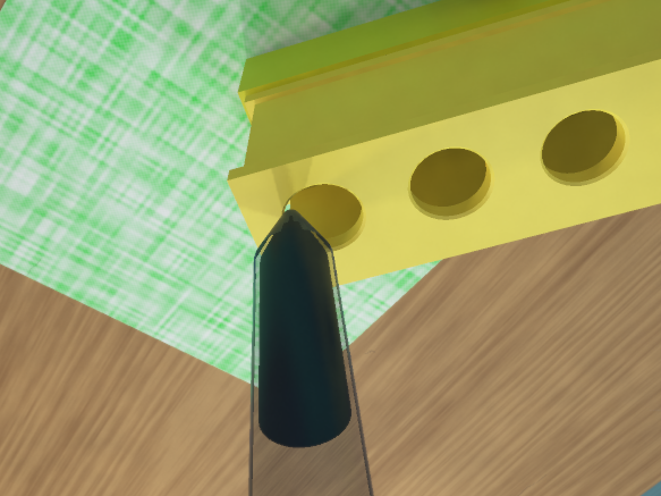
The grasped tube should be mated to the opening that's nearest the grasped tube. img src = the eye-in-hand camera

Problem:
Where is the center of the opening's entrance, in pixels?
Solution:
[323, 218]
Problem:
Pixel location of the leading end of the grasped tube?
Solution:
[290, 216]
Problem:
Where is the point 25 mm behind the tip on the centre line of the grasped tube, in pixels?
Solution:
[295, 276]
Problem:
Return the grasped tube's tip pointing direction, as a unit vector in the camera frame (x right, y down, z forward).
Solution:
[-0.10, -0.43, 0.90]
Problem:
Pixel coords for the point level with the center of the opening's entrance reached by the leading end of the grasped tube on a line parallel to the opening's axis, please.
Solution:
[291, 214]
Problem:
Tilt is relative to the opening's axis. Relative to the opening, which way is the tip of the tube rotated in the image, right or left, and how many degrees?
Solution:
Left, 4 degrees
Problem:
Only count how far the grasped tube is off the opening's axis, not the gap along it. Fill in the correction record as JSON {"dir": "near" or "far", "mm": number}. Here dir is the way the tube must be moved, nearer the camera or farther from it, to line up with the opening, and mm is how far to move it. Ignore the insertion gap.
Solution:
{"dir": "far", "mm": 1.9}
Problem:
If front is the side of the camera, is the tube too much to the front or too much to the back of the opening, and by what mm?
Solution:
Too much to the front, 1.9 mm.
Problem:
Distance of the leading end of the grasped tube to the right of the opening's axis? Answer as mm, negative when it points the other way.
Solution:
-9.9
